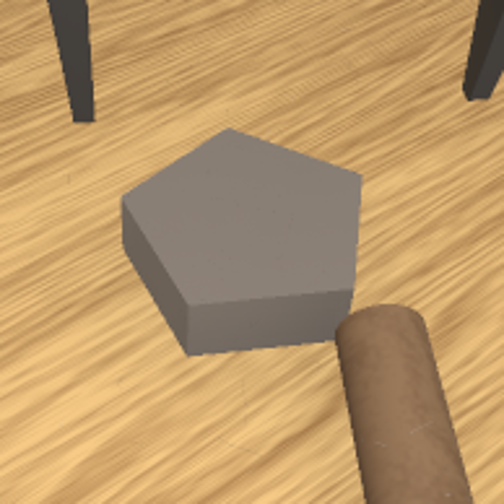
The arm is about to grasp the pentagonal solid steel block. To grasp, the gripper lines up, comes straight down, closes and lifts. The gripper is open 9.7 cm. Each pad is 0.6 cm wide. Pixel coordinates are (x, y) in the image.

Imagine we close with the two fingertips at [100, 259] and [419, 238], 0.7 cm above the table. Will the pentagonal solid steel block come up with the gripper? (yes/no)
yes
